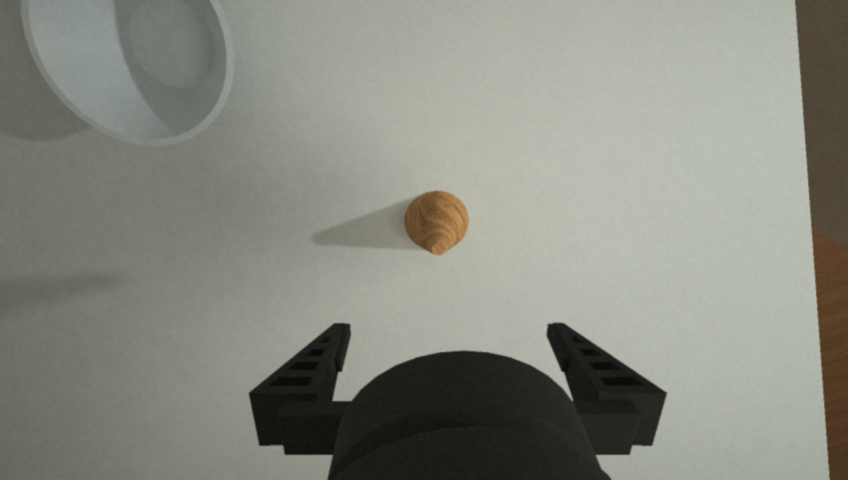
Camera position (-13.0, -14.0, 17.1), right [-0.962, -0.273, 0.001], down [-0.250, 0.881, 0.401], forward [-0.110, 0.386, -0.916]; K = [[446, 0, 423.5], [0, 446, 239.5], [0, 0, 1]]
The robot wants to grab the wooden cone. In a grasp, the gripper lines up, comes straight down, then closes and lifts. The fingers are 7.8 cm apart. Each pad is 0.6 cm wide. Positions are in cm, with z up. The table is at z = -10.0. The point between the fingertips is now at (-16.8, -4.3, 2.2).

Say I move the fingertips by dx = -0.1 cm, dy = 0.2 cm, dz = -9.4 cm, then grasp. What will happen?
It's held firmly, and lifts cleanly.

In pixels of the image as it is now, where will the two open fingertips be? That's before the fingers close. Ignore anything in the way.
(374, 239) and (506, 239)

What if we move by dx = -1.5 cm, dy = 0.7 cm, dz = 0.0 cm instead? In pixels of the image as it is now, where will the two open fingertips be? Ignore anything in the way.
(383, 351) and (574, 351)

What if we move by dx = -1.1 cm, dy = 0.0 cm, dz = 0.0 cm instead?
(378, 335) and (572, 335)

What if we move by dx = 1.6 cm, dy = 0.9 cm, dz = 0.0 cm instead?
(306, 337) and (500, 337)

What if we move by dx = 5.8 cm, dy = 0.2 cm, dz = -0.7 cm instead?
(210, 288) and (405, 288)

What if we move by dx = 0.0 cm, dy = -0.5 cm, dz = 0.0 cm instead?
(353, 317) and (552, 317)

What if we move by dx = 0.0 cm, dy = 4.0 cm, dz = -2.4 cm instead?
(340, 366) and (502, 366)

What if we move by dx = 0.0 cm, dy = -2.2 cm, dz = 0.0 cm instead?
(363, 282) and (568, 282)

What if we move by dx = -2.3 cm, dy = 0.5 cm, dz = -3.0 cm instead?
(406, 311) and (572, 311)
